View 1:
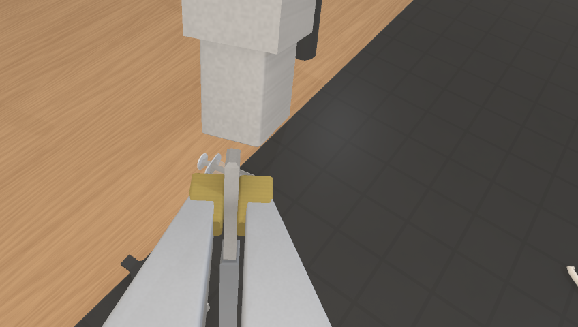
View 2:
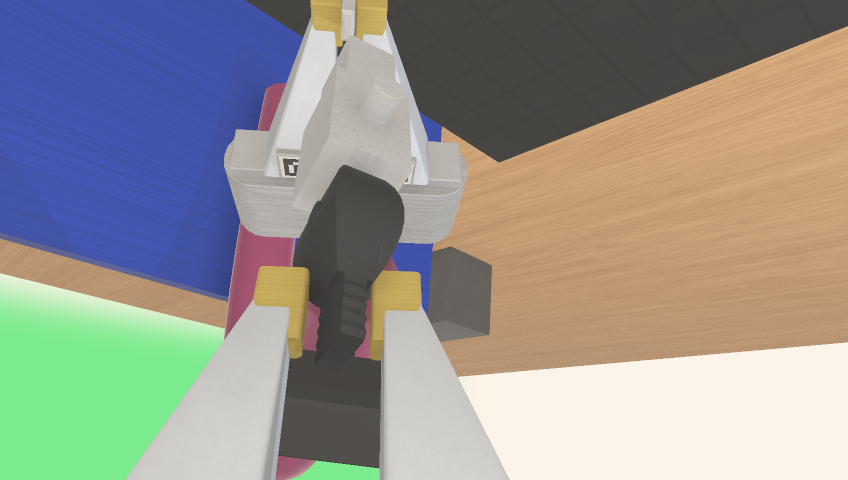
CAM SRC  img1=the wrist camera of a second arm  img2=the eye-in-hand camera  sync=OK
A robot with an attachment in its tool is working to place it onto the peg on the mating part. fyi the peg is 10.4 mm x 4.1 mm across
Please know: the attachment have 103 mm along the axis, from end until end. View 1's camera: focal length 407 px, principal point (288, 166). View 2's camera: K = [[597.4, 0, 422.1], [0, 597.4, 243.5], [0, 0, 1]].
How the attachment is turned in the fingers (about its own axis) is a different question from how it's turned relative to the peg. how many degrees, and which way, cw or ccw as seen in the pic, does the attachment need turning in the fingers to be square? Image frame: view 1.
24° ccw
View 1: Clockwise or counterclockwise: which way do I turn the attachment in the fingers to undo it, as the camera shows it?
counterclockwise
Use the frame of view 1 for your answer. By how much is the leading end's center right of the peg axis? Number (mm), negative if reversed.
4
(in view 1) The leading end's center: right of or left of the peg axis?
right
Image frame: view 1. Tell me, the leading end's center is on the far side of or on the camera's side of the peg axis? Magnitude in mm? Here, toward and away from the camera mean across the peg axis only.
8 mm to the camera's side
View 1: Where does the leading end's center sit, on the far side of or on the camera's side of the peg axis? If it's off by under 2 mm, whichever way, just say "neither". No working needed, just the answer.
camera's side
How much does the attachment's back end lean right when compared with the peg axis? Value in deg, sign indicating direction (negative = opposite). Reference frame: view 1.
0
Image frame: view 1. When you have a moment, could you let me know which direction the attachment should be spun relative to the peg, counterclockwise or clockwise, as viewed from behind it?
Counterclockwise
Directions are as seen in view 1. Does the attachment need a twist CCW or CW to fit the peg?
It needs a 24° twist CCW.
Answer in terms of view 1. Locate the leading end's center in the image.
(248, 123)
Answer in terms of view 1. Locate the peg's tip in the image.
(232, 155)
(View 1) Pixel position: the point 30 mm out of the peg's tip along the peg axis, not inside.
(235, 53)
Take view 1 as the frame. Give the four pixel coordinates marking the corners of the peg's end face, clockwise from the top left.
(230, 148), (237, 148), (235, 162), (228, 162)
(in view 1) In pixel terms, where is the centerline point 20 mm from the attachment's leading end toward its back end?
(251, 46)
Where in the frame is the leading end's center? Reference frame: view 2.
(358, 74)
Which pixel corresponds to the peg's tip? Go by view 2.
(347, 27)
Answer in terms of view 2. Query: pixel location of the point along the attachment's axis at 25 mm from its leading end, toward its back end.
(355, 119)
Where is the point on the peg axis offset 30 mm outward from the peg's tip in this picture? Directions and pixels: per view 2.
(342, 76)
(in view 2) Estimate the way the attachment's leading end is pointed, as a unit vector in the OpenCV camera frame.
[-0.04, -0.72, 0.70]
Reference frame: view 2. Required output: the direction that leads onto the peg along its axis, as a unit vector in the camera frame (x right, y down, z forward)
[-0.04, -0.72, 0.70]
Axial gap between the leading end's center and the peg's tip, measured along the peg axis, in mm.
14 mm
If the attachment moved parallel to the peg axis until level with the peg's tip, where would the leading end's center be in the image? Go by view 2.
(359, 51)
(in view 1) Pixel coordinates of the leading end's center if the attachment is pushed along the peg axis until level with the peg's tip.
(246, 170)
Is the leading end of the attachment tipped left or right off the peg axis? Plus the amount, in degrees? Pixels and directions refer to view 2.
0 degrees
